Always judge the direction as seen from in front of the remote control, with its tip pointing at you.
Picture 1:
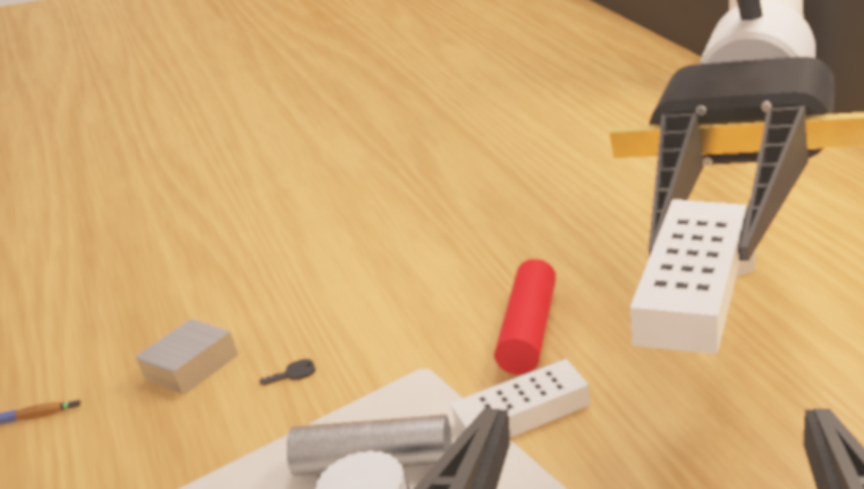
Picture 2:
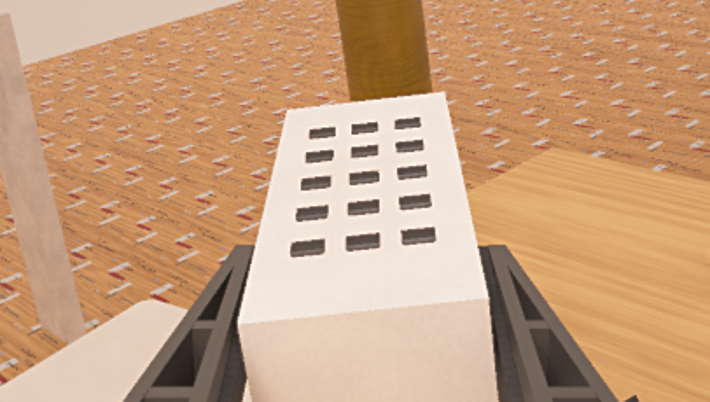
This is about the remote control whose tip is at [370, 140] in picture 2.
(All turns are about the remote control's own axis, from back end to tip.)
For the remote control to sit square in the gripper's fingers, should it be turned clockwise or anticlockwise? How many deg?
7° anticlockwise
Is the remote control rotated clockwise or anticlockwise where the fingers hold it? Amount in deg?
7° clockwise
